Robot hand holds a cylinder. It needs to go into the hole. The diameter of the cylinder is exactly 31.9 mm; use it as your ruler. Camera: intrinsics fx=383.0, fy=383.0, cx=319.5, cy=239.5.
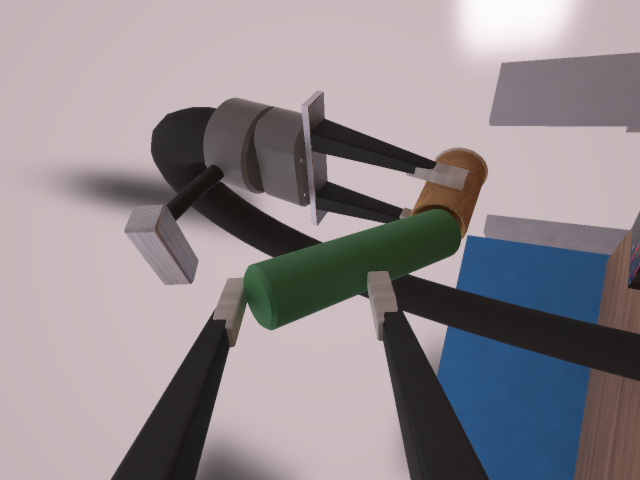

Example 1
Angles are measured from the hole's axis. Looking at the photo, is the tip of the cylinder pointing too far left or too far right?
It's pointing too far right.
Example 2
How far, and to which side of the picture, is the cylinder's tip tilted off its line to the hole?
30° to the right
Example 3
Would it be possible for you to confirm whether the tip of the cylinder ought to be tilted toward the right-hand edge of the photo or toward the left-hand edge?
It ought to be tilted toward the left-hand edge.
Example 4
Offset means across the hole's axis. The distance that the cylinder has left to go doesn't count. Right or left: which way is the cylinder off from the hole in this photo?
It's off to the right.
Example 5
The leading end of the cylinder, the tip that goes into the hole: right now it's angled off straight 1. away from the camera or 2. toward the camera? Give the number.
1
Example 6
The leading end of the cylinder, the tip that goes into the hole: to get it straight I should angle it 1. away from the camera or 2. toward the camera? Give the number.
2
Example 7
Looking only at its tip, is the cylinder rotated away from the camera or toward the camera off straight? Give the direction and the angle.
Away from the camera, 15°
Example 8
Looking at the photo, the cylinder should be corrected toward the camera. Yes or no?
No
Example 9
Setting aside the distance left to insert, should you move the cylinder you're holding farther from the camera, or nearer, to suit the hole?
Farther
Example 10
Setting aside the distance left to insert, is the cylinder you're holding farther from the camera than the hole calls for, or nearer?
Nearer
